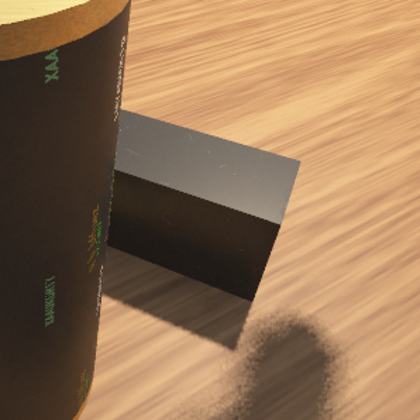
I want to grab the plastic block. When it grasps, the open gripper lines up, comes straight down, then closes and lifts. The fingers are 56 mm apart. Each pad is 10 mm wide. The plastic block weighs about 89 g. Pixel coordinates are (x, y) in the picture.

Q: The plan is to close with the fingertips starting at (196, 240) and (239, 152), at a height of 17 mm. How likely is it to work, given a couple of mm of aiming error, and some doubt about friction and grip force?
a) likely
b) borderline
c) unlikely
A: b
